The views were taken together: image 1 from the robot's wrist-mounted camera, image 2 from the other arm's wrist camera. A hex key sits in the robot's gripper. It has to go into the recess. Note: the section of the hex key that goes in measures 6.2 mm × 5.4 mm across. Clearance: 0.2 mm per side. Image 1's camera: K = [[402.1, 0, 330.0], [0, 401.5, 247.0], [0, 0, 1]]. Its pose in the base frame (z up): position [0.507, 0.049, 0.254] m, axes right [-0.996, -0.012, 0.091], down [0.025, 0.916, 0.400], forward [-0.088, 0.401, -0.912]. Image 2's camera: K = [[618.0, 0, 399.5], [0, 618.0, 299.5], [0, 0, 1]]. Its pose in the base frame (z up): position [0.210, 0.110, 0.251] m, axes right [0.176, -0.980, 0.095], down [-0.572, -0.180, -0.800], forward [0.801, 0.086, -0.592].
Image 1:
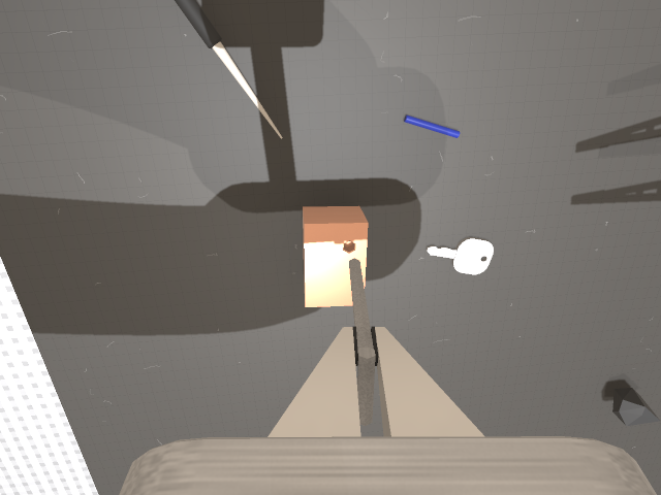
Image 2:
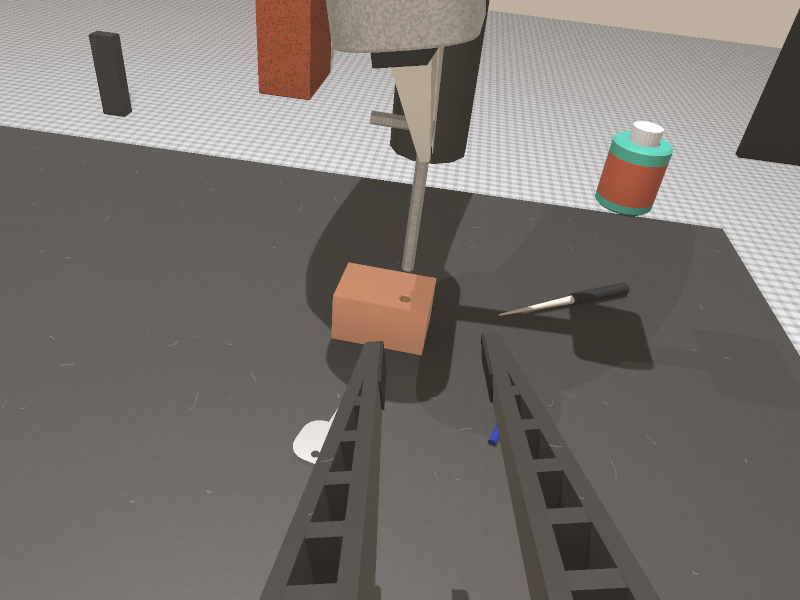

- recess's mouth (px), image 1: (349, 247)
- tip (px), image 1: (354, 263)
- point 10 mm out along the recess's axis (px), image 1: (351, 254)
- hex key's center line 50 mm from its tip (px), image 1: (361, 318)
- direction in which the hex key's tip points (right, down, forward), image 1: [0.00, -0.40, 0.92]
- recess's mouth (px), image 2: (405, 298)
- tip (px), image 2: (407, 269)
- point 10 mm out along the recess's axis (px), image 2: (407, 283)
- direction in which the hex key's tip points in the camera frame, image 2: [-0.12, 0.85, 0.52]
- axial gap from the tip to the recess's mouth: 18.7 mm
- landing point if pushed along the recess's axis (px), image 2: (403, 298)
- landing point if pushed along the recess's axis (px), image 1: (349, 248)
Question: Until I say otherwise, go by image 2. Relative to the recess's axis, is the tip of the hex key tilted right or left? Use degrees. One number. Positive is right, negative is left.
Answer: -1
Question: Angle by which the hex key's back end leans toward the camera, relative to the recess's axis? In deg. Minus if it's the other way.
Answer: -5
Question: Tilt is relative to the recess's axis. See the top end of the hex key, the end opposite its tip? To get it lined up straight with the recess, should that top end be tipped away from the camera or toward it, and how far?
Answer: Toward the camera, 5 degrees.
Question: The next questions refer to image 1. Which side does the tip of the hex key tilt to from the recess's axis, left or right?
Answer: right
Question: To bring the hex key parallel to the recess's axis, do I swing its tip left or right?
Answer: left
